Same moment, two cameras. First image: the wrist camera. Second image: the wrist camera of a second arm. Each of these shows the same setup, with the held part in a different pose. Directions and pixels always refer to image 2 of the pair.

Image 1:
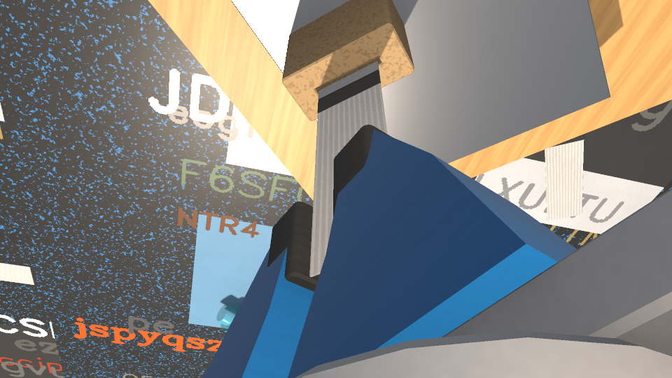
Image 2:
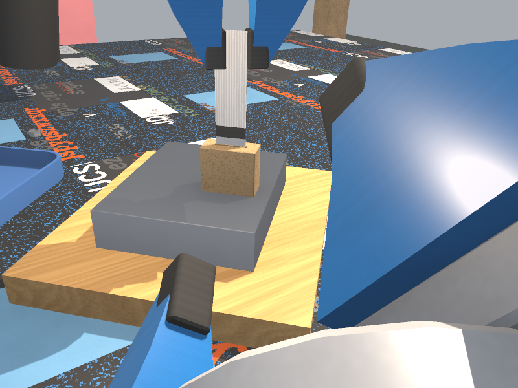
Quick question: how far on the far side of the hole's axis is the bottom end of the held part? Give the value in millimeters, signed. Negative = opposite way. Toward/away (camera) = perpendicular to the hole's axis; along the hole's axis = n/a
0.0
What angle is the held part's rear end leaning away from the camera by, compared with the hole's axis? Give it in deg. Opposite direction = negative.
0
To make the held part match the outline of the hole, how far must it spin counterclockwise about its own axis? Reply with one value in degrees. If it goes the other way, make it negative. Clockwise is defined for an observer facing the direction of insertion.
0
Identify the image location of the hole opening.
[230, 145]
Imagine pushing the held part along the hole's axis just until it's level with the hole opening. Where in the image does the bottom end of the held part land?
[230, 145]

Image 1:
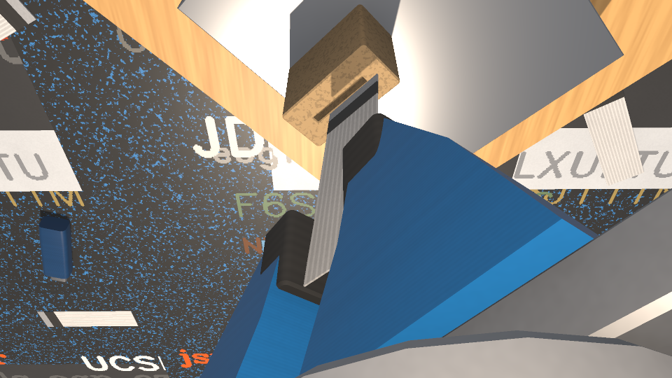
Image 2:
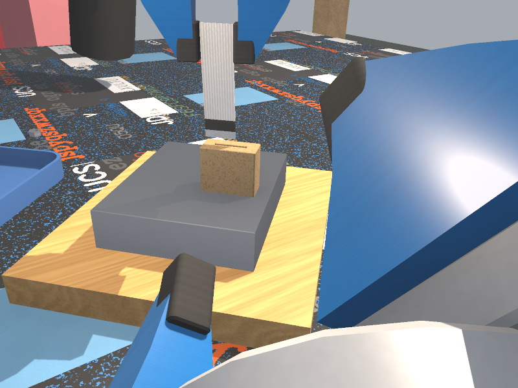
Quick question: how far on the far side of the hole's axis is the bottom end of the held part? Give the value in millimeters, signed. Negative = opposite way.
0.9
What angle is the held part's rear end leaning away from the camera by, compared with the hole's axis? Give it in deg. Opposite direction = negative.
-5
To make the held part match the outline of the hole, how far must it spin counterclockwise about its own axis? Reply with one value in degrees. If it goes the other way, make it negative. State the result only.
-1
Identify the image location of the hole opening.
[230, 145]
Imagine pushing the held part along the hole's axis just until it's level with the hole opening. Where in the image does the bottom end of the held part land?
[220, 144]
